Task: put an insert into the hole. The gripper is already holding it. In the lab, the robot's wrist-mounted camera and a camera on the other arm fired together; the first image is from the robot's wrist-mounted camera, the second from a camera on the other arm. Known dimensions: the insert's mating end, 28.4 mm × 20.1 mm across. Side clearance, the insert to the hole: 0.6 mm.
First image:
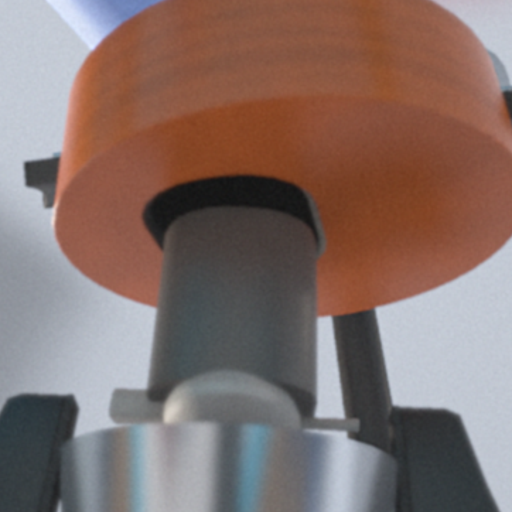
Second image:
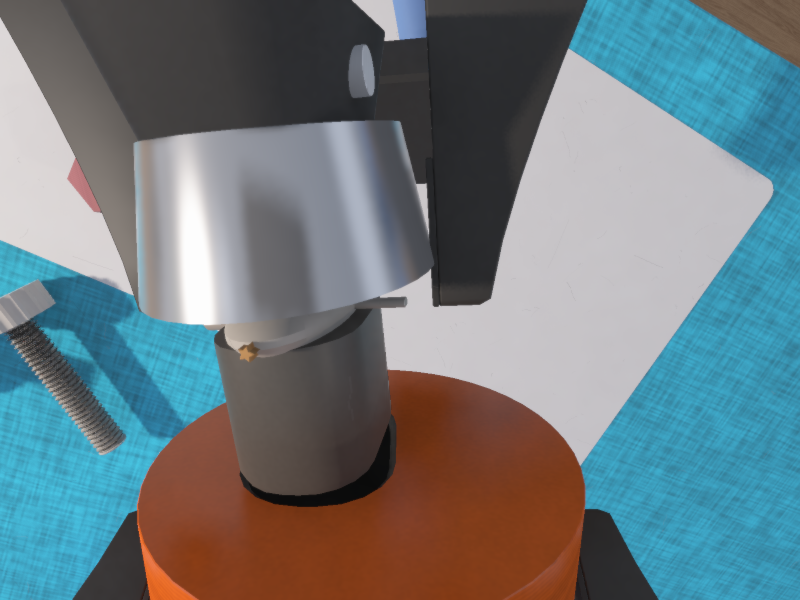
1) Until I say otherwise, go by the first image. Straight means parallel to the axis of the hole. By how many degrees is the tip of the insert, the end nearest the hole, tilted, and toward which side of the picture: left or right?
4.9° to the right

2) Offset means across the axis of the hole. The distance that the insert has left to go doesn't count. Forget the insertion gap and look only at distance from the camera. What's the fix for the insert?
Move it toward the camera.

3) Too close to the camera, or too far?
Too far.

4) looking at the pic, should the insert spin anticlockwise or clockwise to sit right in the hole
anticlockwise

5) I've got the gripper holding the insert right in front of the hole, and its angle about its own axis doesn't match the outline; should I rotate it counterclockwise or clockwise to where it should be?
Rotate it 10.0° counterclockwise.
